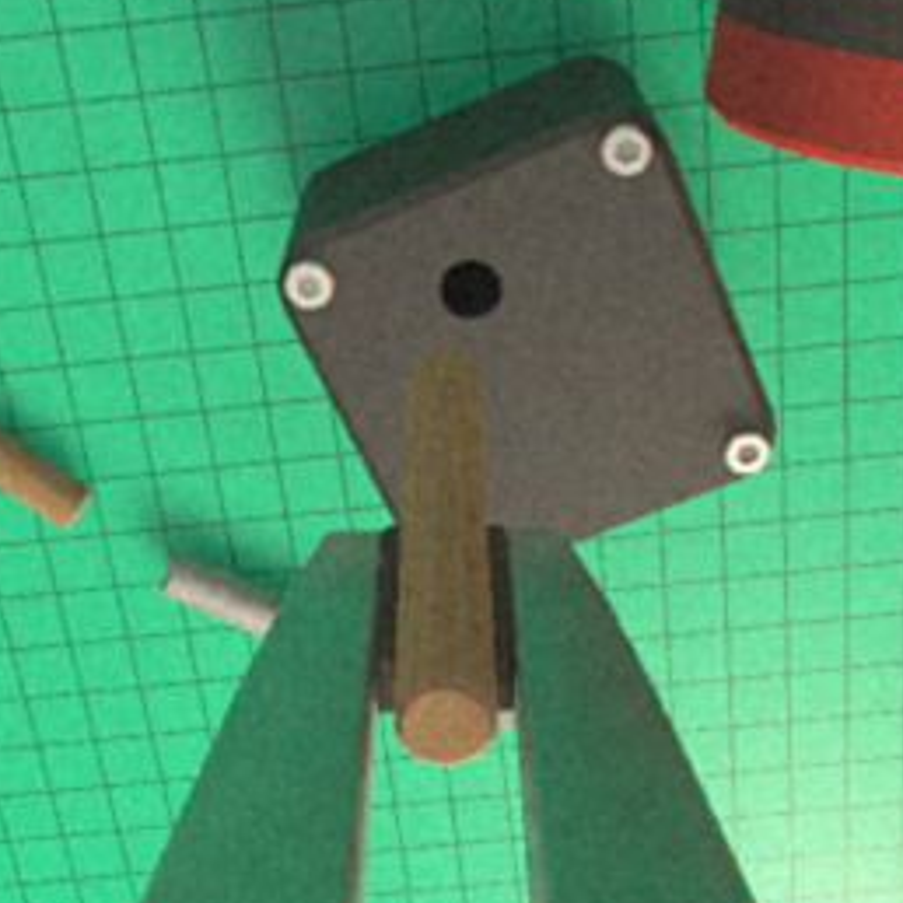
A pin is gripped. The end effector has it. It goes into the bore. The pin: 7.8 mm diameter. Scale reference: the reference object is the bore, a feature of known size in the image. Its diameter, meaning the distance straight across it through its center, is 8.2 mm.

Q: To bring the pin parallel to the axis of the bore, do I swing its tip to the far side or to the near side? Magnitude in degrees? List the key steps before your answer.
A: If it were straight, the pin would be seen about 24° from end-on
It's seen about 24° from end-on
Its tail end leans 24 - 24 = 0°
Answer: 0 degrees
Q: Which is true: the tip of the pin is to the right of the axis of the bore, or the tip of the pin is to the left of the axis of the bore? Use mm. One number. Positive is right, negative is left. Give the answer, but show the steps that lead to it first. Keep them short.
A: Tip at (443, 376), bore at (470, 289)
Gap along the axis ≈ 33.6 mm
Pushed straight in, it lands at (442, 275)
Its miss has a component of 27.8 px left
Scale that way ≈ 7.55 px/mm
Offset = 27.8 / 7.55 = 3.7 mm
Answer: -3.7
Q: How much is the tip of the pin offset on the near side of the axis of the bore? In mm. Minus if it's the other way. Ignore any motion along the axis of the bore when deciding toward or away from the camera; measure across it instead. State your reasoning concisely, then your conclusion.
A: Tip at (443, 376), bore at (470, 289)
Gap along the axis ≈ 33.6 mm
Pushed straight in, it lands at (442, 275)
Its miss has a component of 15.5 px to the near side
Scale that way ≈ 7.11 px/mm
Offset = 15.5 / 7.11 = 2.2 mm
Answer: 2.2
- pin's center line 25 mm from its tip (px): (443, 480)
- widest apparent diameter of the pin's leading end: 57 px
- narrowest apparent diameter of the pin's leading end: 52 px
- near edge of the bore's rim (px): (469, 260)
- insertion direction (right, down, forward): [-0.01, -0.41, 0.91]
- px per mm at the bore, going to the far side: 7.1
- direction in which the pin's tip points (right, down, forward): [-0.01, -0.41, 0.91]
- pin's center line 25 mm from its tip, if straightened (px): (443, 480)
